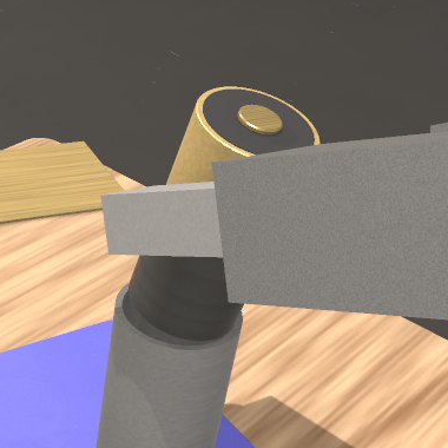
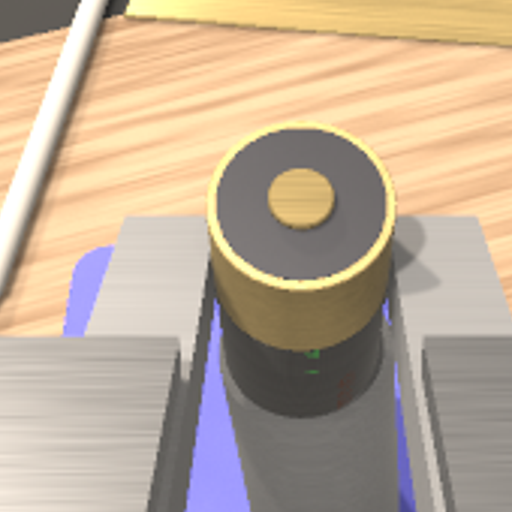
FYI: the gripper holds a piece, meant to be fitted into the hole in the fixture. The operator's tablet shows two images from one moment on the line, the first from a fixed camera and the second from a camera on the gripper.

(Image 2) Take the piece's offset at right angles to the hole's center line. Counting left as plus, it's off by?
1 mm
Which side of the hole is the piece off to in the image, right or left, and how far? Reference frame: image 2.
Left, 1 mm
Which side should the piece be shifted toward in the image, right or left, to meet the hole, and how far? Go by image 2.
Right, 1 mm
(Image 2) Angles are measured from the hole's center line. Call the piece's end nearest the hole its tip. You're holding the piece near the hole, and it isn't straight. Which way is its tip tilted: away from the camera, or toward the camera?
away
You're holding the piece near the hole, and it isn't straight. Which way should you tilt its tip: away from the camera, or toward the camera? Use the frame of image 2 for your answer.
toward
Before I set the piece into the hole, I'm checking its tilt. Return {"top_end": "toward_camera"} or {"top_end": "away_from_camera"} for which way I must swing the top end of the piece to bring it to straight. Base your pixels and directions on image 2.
{"top_end": "away_from_camera"}
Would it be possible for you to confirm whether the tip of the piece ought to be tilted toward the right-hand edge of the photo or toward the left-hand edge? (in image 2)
It ought to be tilted toward the right-hand edge.
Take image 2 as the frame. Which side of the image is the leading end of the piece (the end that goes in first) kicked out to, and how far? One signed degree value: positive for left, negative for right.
3°
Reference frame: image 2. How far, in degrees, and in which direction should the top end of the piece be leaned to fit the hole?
3° to the left
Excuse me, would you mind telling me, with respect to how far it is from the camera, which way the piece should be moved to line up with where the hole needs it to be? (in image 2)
Farther from the camera
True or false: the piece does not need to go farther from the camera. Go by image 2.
False
